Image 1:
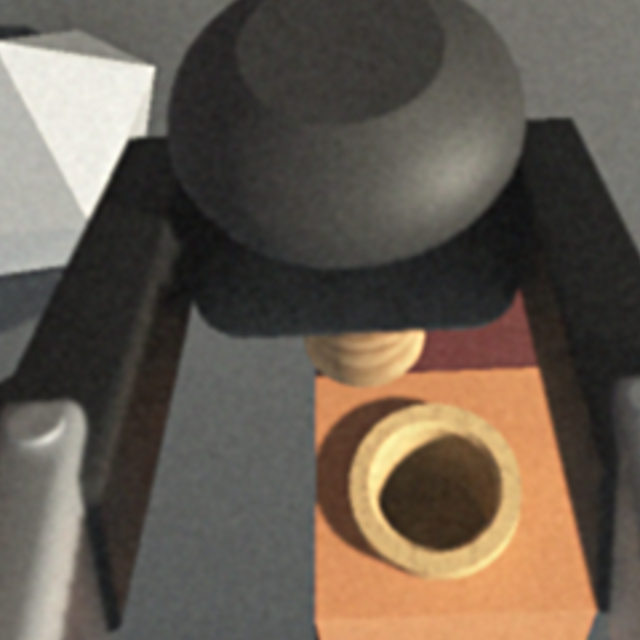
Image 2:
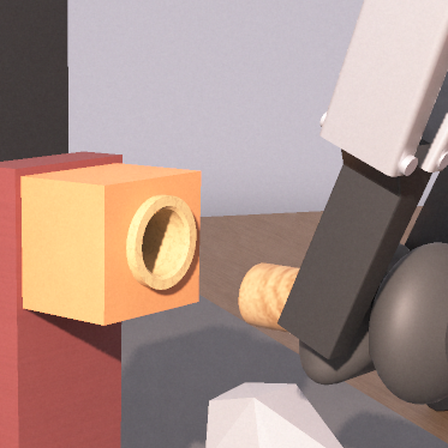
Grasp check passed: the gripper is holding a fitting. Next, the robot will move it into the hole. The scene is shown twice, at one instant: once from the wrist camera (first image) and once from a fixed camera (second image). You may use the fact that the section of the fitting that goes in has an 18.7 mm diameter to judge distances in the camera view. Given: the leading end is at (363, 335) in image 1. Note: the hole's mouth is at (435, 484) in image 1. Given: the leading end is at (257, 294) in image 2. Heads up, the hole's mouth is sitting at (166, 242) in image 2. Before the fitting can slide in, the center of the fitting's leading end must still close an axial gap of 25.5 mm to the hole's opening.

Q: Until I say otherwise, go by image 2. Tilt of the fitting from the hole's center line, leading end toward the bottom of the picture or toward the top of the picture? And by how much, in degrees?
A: 0°
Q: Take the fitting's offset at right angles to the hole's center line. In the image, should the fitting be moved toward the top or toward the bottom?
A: Top
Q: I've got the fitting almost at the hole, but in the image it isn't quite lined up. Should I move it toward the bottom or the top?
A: top
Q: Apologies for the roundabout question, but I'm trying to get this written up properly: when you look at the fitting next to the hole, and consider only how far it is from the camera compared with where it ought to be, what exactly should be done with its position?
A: Move it closer to the camera
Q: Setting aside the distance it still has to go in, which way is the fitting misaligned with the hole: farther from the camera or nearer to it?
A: Farther
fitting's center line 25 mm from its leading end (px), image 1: (356, 245)
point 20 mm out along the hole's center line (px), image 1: (436, 431)
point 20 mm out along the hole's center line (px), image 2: (220, 250)
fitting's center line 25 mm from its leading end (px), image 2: (331, 307)
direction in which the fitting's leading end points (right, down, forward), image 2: [-0.67, -0.16, 0.73]
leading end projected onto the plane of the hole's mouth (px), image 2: (187, 282)
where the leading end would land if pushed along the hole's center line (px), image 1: (369, 409)
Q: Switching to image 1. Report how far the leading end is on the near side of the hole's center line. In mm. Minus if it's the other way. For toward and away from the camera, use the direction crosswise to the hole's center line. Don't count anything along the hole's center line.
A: -13.4
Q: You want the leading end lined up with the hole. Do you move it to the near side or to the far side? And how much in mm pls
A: 13.4 mm to the near side
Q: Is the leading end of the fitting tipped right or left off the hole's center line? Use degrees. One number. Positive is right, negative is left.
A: 0
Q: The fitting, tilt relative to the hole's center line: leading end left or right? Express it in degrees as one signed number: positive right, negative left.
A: 0
